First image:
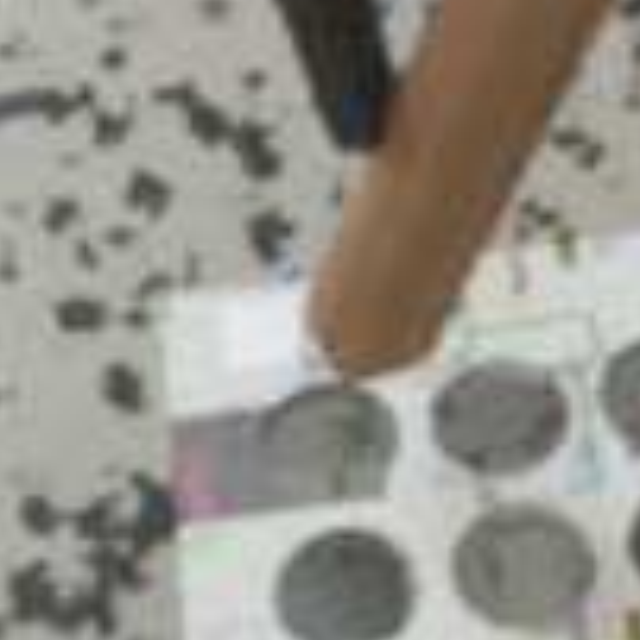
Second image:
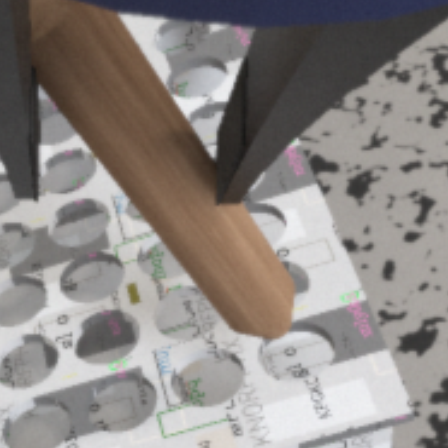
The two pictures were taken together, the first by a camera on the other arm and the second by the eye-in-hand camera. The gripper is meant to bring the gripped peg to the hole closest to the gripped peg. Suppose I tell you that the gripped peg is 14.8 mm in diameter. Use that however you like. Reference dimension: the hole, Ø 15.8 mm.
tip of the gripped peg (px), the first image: (351, 360)
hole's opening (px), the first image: (329, 441)
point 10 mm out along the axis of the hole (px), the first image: (319, 393)
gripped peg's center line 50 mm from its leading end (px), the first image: (486, 78)
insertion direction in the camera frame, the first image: [0.04, 0.57, 0.82]
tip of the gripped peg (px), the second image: (277, 327)
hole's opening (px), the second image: (296, 351)
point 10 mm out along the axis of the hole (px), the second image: (294, 319)
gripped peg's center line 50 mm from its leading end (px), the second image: (154, 156)
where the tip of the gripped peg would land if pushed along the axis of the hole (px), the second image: (280, 365)
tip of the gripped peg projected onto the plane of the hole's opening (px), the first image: (361, 418)
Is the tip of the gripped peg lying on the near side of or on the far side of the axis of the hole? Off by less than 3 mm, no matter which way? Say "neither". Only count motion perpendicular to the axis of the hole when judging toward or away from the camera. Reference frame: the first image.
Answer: neither
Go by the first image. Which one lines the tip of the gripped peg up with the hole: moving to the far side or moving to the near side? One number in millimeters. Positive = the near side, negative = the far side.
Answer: 2
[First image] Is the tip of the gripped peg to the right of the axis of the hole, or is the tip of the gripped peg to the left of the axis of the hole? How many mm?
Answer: right, 4 mm
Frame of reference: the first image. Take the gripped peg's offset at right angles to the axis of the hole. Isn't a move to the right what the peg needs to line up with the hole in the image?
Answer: No
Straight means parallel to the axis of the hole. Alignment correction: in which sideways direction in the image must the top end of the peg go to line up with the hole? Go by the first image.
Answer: Left
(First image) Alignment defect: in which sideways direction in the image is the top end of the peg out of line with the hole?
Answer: Right
